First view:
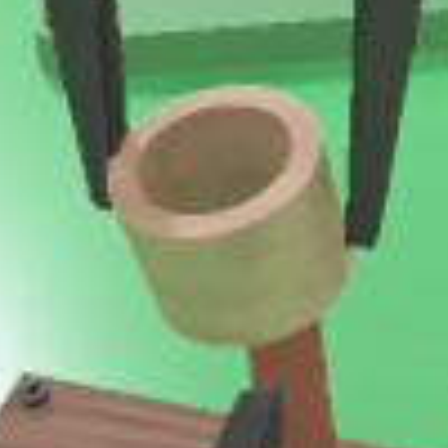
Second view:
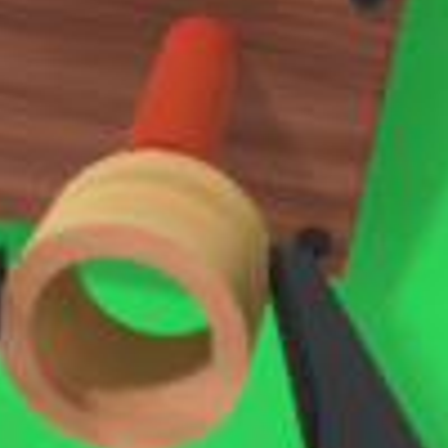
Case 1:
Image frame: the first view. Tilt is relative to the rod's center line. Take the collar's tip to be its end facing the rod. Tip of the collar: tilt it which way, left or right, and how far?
7° to the left
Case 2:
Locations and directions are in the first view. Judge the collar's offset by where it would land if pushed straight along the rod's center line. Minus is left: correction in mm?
2 mm
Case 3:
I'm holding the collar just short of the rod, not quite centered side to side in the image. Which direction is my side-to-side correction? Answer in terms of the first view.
Rightward.
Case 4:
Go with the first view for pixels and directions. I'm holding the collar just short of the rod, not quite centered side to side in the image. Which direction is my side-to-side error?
Leftward.
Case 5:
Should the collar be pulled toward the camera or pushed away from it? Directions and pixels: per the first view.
pushed
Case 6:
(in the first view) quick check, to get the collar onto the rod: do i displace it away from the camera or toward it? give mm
away from the camera, 7 mm
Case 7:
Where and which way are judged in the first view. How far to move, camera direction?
7 mm away from the camera.
